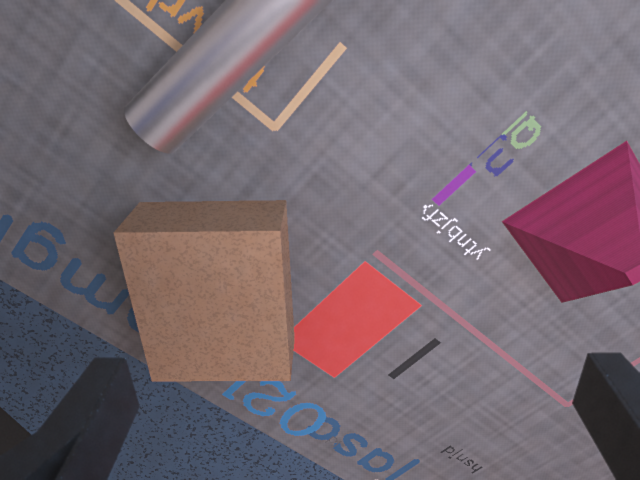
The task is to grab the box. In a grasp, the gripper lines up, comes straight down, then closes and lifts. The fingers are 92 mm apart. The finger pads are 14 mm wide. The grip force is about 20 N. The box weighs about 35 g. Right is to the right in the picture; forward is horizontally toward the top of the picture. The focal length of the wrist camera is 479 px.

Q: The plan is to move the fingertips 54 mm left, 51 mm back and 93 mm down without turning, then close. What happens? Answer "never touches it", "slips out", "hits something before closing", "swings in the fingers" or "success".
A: success

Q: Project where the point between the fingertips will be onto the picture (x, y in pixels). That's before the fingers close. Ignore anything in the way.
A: (214, 308)

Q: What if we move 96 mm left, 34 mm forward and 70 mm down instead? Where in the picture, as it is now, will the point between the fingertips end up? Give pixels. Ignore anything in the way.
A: (30, 125)

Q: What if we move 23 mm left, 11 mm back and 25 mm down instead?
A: (261, 342)

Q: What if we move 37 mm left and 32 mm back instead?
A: (194, 476)

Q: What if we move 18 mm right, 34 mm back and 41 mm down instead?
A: (399, 364)

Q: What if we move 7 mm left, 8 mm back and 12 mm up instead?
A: (320, 454)

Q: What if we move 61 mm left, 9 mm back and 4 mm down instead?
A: (79, 391)

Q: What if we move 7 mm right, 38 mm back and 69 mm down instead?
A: (361, 319)
